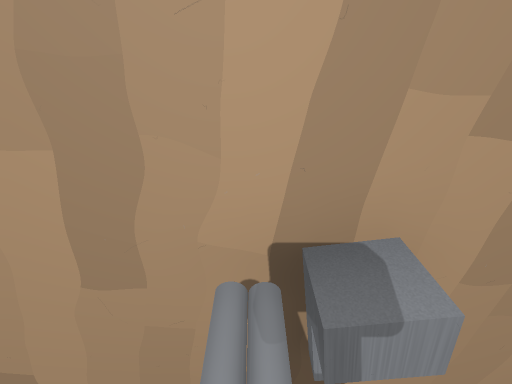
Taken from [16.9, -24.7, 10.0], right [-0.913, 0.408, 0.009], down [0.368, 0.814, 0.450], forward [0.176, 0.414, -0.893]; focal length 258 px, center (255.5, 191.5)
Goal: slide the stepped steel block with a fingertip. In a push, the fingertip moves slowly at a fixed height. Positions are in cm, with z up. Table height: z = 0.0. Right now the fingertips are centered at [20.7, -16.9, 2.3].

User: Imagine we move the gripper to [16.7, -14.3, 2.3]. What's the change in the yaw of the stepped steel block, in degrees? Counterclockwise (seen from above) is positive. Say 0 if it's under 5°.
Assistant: -28

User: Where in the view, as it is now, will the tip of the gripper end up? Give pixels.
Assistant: [356, 305]

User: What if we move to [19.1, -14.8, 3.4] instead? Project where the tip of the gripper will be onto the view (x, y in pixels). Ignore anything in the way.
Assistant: [305, 340]

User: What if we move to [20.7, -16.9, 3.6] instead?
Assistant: [247, 323]

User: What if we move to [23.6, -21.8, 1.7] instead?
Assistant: [123, 220]

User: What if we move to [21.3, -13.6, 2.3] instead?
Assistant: [266, 342]
